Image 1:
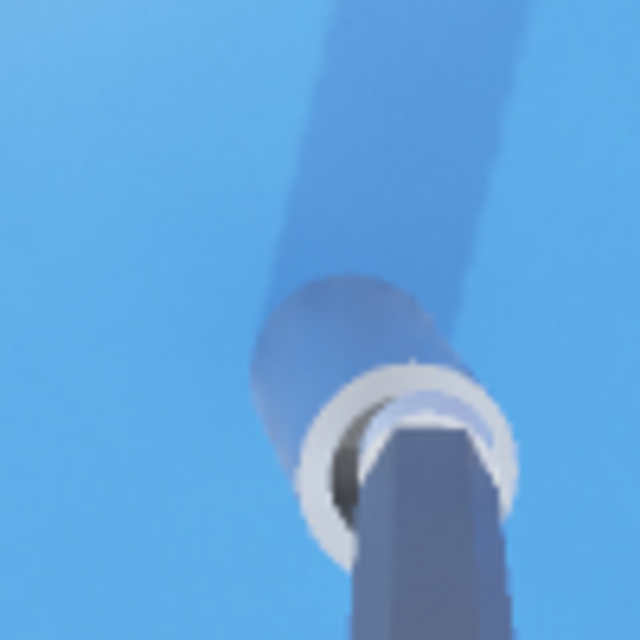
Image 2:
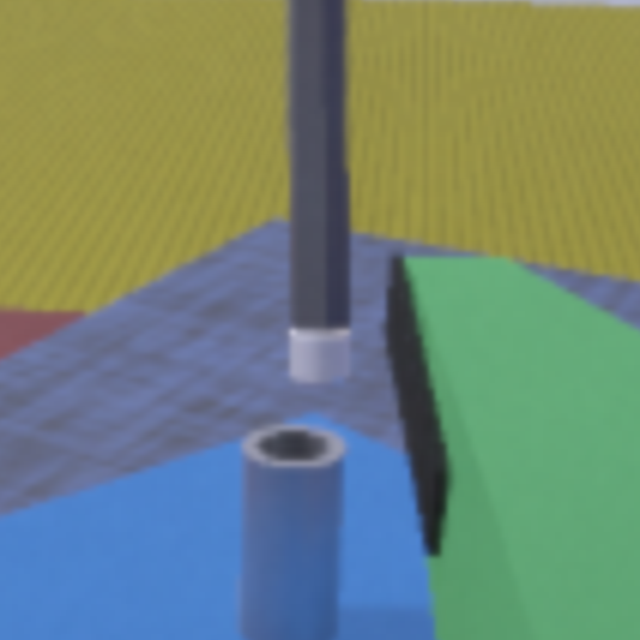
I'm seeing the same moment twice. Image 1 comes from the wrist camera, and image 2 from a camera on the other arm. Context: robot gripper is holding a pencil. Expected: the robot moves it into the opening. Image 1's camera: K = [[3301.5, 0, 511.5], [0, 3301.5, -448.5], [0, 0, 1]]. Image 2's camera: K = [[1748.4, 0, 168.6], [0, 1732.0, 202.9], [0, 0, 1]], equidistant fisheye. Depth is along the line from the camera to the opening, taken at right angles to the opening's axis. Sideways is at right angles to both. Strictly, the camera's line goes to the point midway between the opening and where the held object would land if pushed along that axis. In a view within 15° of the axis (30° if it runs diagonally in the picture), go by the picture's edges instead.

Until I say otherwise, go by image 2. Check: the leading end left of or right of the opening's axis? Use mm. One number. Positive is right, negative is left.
3.7
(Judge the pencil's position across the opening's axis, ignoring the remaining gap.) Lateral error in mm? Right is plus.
3.7 mm
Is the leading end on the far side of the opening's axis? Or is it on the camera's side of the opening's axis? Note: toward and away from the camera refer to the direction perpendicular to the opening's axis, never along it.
far side
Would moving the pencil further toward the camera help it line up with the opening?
Yes
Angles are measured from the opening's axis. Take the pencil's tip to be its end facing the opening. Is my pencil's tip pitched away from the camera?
No.
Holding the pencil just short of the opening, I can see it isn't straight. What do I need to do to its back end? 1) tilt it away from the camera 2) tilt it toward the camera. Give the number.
2
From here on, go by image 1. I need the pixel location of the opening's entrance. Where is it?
(408,474)
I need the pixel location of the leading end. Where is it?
(427,455)
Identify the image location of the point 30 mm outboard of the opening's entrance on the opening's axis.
(481,597)
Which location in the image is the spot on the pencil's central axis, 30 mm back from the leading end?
(430,583)
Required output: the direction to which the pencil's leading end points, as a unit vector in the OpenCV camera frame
[-0.03, 0.02, 1.00]
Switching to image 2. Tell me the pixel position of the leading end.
(320,381)
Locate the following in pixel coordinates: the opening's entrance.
(294,445)
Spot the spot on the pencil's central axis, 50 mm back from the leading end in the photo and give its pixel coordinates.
(316,49)
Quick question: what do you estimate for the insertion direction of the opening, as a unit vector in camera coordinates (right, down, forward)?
[0.00, 0.96, 0.29]
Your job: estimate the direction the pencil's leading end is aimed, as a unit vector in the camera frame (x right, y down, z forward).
[0.02, 0.99, 0.14]
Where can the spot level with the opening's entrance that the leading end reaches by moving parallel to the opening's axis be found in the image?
(318,443)
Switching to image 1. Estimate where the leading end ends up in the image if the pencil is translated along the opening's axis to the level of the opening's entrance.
(404,419)
